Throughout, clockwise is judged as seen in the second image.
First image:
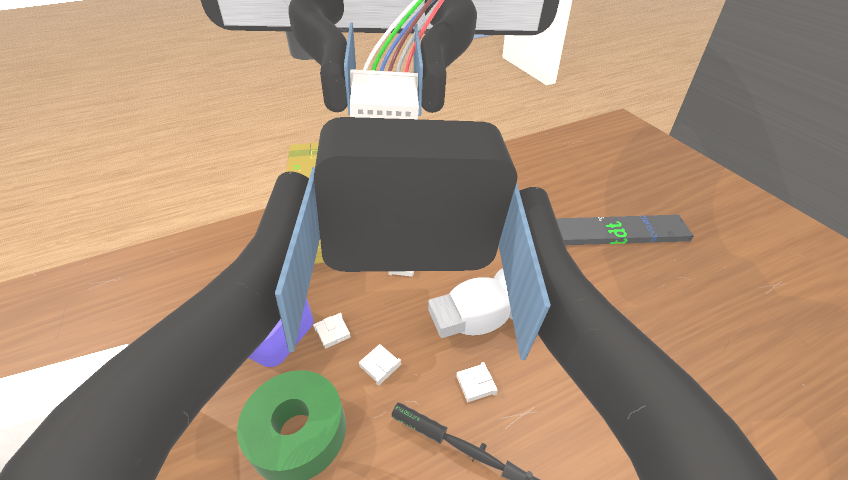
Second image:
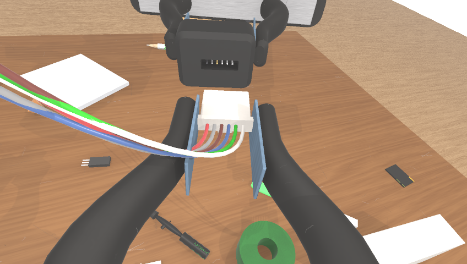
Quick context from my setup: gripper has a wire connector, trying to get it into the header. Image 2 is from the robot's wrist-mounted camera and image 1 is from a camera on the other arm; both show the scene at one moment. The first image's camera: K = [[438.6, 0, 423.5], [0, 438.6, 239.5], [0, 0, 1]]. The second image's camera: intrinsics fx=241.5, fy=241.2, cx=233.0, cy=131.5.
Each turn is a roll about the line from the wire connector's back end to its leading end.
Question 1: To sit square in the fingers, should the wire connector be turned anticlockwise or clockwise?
Clockwise

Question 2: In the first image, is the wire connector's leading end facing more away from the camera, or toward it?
Toward

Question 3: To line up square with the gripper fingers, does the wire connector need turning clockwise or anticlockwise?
Clockwise
